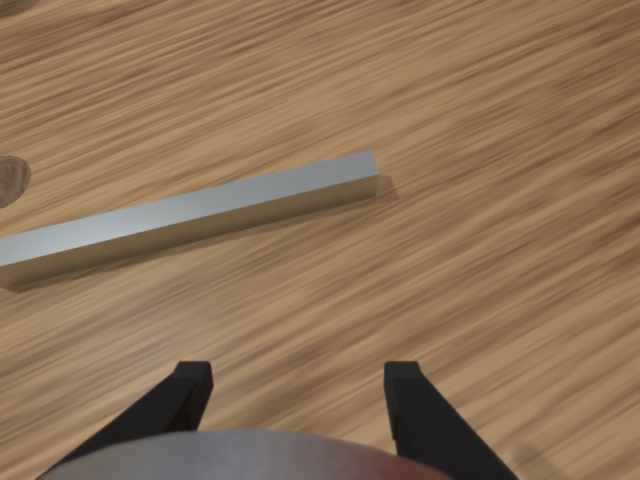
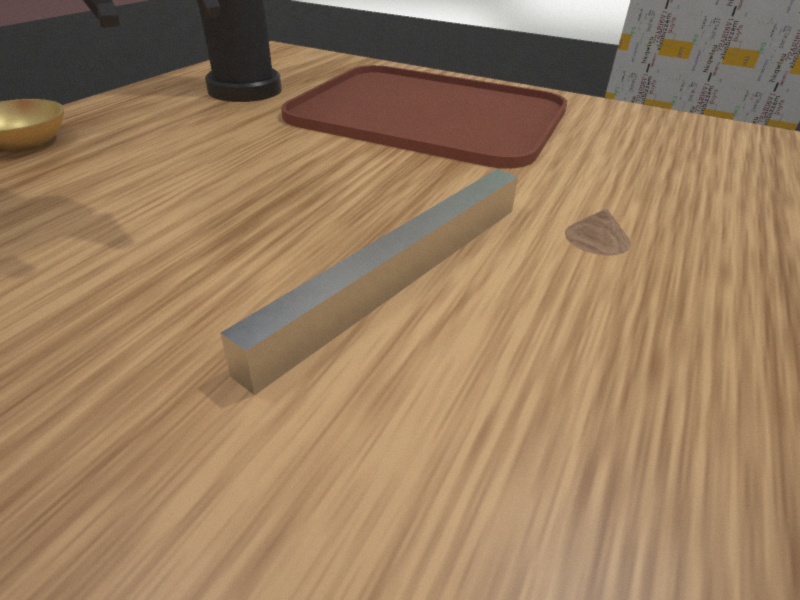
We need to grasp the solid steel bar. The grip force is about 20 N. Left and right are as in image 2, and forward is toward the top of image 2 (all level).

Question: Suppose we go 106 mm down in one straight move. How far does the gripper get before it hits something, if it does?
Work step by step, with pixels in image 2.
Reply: Path of the gripper's tip: (163, 17) to (200, 189)
Height above the table: 148 mm to 41 mm
Nothing is in the way.
Answer: All the way
